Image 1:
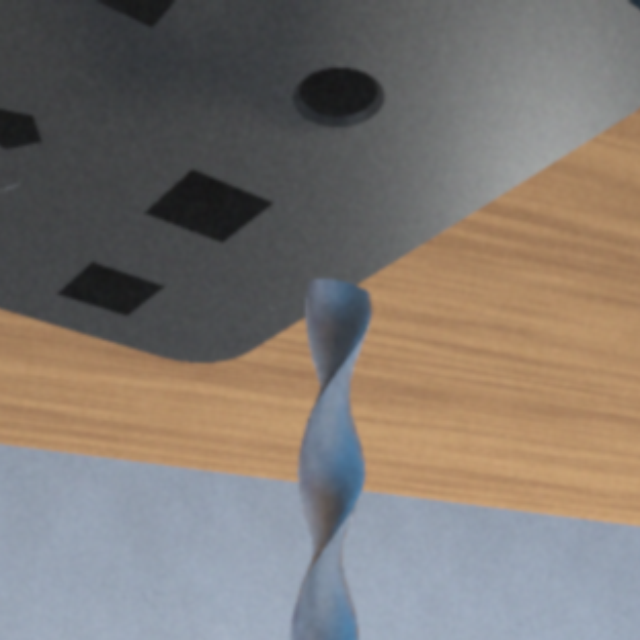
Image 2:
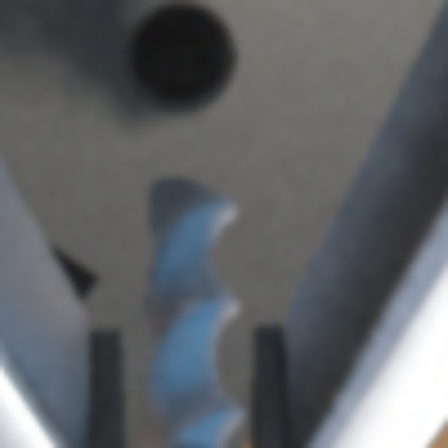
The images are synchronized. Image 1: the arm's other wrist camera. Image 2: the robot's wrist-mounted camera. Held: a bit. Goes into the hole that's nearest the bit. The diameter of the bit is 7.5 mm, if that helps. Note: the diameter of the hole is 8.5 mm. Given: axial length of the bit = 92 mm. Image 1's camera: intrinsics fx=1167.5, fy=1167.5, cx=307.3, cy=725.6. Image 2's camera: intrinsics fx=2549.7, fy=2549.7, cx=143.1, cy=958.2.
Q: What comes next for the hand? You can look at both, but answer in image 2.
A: Swing the bit's back end 2° right, pivoting on its leading end. Move the bit 5.3 mm toward the camera. Then push it straight in.
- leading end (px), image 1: x=339, y=288
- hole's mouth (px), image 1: x=338, y=98
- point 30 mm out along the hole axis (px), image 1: x=338, y=360
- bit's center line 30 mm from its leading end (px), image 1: x=328, y=549
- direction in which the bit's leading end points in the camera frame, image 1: [0.04, -0.99, 0.12]
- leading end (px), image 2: x=192, y=200
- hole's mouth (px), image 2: x=180, y=58
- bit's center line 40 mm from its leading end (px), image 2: x=191, y=416
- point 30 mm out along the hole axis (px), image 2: x=194, y=189
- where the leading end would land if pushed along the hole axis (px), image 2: x=183, y=117
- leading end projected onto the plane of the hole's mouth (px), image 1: x=339, y=128
